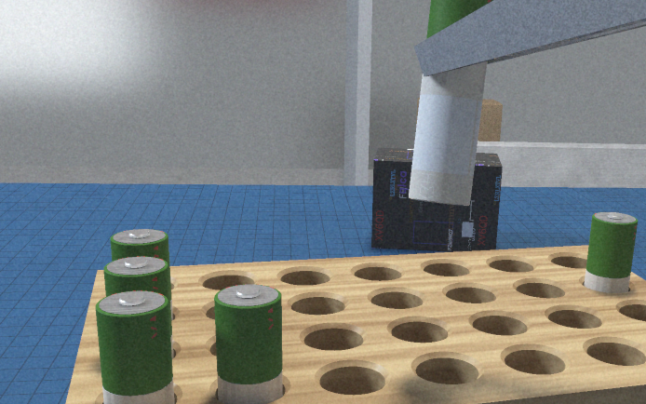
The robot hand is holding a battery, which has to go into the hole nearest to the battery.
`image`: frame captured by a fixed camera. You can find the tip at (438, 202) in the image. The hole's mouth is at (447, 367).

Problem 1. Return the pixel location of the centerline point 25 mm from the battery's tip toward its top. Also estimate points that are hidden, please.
(449, 117)
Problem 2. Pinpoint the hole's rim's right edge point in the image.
(479, 369)
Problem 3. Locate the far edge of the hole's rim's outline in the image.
(448, 353)
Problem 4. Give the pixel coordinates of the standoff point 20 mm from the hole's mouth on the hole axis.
(451, 308)
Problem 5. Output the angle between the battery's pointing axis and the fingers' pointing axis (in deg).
67.6°
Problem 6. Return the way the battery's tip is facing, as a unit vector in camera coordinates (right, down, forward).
[-0.12, 0.99, 0.10]
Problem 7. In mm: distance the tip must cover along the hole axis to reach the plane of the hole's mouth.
52.4 mm
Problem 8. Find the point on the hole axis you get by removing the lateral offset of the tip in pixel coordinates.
(457, 205)
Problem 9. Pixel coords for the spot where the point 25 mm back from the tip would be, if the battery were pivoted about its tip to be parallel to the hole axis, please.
(443, 117)
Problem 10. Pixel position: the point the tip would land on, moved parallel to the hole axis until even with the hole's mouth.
(430, 362)
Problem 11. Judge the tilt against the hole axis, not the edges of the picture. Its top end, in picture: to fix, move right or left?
left
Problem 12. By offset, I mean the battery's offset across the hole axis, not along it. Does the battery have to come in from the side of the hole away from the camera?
Yes
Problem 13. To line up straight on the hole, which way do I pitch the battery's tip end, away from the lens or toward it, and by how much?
Away from the lens, 12.7°
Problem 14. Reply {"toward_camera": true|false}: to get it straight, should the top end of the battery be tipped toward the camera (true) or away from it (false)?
{"toward_camera": true}
